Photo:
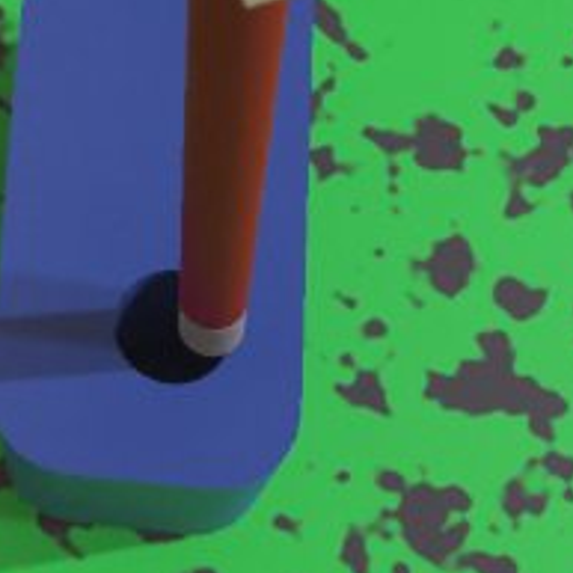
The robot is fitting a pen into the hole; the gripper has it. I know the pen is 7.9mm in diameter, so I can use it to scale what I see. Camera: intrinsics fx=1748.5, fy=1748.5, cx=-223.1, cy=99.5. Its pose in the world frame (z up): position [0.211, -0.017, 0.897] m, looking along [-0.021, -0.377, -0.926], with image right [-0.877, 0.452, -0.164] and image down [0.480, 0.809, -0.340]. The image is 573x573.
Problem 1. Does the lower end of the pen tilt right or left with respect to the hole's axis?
right

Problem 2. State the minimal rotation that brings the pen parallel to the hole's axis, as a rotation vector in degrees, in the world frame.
[-5, 1, 0]

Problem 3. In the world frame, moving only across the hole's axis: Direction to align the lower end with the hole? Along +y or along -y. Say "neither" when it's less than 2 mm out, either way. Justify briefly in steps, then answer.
Move right ≈ -4.6 mm, along [-0.89, 0.46, 0.00]
Move toward the bottom of the picture ≈ -0.7 mm, along [0.46, 0.89, 0.00]
y: -4.6 × 0.46 + -0.7 × 0.89 = -2.7 mm
So: -y

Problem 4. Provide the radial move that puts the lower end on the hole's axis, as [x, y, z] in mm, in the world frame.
[3.7, -2.7, 0.0]

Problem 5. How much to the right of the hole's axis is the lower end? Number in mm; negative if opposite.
4.6

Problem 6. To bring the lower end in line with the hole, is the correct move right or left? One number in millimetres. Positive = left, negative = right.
4.6

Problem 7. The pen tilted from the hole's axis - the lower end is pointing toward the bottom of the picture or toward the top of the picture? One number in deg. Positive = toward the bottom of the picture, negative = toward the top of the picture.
5

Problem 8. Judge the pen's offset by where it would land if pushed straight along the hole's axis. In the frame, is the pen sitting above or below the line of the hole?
Below

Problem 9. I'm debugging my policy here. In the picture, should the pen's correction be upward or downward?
Upward
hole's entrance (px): (172, 326)
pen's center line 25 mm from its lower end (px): (216, 261)
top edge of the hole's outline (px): (168, 270)
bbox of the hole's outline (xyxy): [114, 270, 232, 384]
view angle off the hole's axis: 13°
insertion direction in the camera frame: [0.16, 0.34, 0.93]
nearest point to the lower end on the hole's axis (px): (173, 323)
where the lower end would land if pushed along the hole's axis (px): (210, 330)
